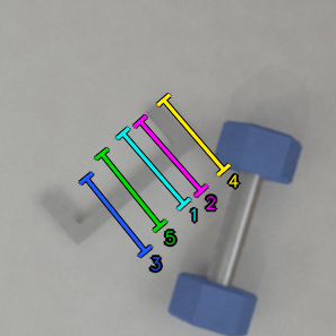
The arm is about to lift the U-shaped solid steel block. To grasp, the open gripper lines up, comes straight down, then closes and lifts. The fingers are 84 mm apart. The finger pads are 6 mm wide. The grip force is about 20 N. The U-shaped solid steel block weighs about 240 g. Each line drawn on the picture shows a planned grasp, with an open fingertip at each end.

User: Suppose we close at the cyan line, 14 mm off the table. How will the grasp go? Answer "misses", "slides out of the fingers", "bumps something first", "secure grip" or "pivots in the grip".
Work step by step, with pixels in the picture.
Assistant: Open fingertips: (122, 133) and (183, 203)
Way in: clear.
Between the pads: nothing. They close 4 mm short of it.
Answer: misses
